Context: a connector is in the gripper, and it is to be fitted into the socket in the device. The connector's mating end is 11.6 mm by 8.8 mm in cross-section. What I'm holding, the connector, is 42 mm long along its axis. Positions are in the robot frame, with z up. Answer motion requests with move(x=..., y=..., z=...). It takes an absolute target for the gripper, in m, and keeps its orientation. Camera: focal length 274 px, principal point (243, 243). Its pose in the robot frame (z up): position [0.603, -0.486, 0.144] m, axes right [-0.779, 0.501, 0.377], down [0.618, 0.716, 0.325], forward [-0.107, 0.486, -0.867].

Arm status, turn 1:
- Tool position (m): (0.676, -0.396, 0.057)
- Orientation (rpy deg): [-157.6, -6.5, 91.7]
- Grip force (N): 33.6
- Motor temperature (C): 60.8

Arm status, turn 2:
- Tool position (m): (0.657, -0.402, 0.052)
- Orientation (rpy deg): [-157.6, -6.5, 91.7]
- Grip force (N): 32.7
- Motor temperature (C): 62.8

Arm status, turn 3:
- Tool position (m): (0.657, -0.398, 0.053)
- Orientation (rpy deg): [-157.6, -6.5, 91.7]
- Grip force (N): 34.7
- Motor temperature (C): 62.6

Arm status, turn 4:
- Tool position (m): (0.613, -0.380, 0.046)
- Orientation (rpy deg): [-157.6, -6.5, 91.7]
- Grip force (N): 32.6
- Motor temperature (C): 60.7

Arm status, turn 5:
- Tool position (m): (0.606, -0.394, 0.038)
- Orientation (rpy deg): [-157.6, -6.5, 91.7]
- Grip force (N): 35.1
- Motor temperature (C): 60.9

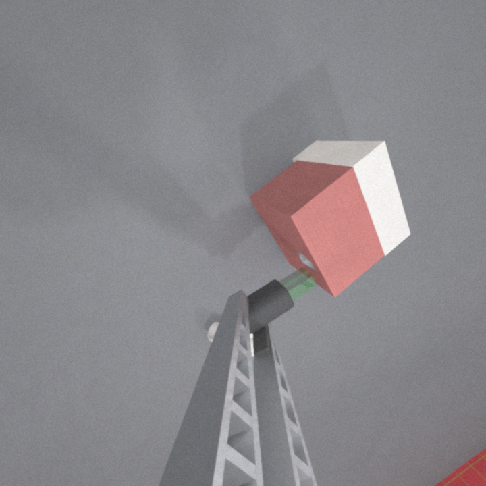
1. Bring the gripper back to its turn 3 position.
move(x=0.657, y=-0.398, z=0.053)
